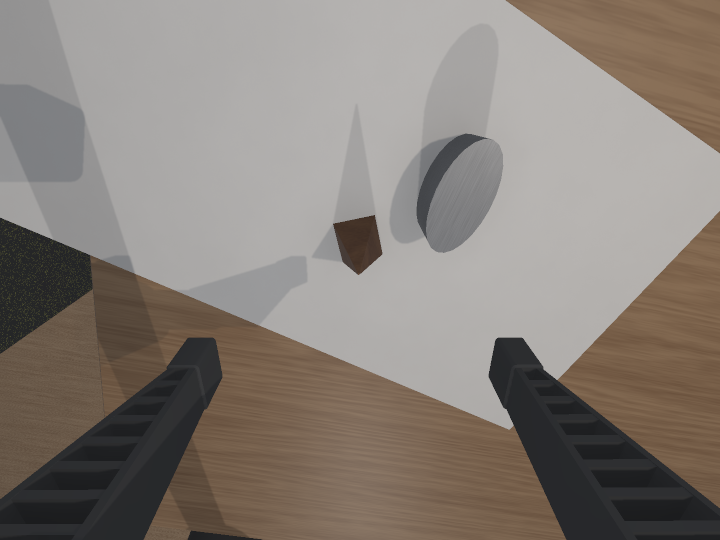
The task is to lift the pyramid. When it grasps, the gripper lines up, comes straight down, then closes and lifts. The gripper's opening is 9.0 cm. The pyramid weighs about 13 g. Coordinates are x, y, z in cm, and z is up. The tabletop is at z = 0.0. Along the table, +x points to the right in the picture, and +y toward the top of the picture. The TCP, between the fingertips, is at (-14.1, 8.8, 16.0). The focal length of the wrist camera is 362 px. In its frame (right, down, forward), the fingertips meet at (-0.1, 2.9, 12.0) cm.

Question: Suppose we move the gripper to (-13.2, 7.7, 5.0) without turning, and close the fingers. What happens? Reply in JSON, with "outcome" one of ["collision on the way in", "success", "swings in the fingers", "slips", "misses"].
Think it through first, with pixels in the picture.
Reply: Open fingertips: (297, 258) and (442, 259)
Their height above the table: 5.0 cm
Way in: clear.
The fingers overlap it by 1.1 cm from their tips.
Width at the pads: 0.8 cm
Once gripped, the pads press on it about 15° from head-on.
Weight: about 13 g
Center of mass: (358, 246), 0.1 cm horizontally from the middle of where it's gripped
The pads can hold that.
Answer: {"outcome": "success"}
